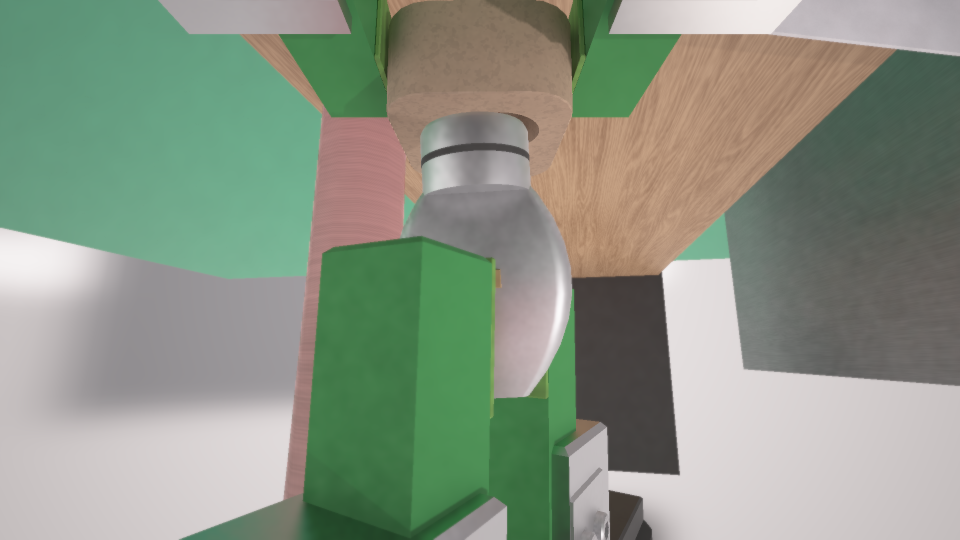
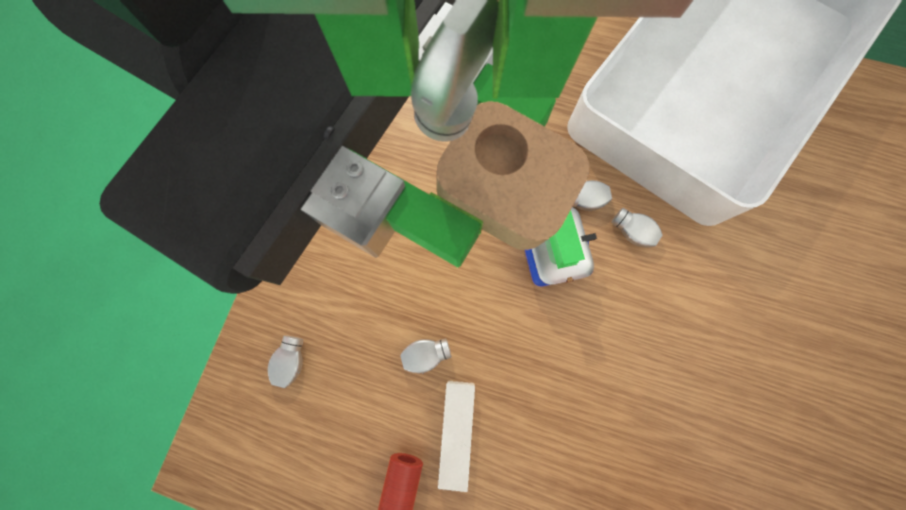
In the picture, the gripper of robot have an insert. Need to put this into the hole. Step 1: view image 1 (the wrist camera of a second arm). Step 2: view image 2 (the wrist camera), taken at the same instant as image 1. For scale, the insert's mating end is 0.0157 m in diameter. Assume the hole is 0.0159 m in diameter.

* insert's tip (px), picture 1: (473, 132)
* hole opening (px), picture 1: (497, 132)
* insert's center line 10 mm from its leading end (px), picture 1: (477, 200)
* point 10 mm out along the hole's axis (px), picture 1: (497, 183)
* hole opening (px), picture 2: (501, 149)
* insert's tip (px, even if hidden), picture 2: (442, 115)
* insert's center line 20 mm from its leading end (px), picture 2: (453, 69)
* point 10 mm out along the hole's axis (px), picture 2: (507, 133)
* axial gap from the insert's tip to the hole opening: 8 mm
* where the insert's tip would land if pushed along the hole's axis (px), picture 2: (441, 130)
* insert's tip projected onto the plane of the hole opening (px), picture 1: (473, 78)
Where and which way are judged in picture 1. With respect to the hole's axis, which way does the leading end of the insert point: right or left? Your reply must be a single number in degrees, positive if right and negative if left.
-3
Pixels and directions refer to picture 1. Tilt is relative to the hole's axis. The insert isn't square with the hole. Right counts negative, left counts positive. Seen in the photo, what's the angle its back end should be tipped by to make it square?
3°
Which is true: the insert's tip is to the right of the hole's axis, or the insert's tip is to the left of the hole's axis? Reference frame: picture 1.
left
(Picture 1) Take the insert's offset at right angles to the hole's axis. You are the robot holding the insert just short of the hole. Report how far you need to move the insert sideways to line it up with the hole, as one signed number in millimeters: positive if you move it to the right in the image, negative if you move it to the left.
+4 mm
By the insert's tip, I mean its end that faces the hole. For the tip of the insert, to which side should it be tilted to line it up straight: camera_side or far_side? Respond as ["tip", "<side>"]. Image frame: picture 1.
["tip", "far_side"]
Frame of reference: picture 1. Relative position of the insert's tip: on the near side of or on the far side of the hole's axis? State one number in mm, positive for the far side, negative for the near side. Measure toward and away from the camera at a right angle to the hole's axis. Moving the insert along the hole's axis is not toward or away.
-18
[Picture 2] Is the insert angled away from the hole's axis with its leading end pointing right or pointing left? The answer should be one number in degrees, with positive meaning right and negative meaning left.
-6
